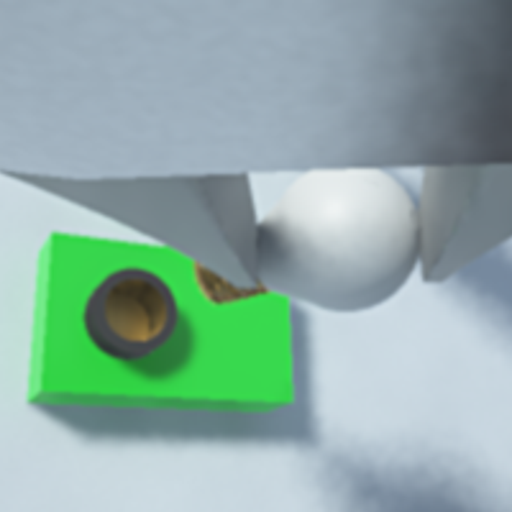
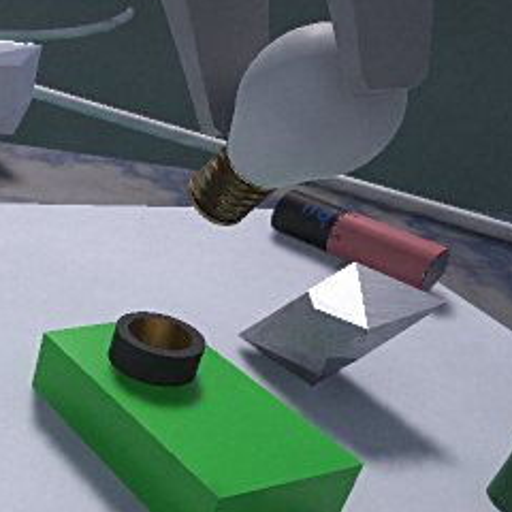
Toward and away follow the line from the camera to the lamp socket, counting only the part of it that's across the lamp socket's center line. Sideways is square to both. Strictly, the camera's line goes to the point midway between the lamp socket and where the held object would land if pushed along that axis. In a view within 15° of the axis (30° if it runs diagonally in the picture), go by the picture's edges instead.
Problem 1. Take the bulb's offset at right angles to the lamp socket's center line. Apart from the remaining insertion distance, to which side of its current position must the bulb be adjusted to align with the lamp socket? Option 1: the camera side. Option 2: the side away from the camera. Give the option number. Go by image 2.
2

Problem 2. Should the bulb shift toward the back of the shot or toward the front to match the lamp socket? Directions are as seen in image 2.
Toward the back

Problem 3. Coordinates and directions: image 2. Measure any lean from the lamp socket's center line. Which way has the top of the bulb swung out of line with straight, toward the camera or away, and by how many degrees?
Toward the camera, 22°

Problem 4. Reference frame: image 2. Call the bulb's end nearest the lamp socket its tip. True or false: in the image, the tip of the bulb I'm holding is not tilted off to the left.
False

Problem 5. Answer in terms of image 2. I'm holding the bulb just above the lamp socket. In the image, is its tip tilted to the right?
No

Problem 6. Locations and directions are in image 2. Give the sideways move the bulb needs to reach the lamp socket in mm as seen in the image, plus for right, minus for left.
-2.1 mm

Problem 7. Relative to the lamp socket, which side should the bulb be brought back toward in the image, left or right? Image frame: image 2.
Left

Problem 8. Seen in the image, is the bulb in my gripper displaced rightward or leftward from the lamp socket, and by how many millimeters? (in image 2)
Rightward, 2.1 mm
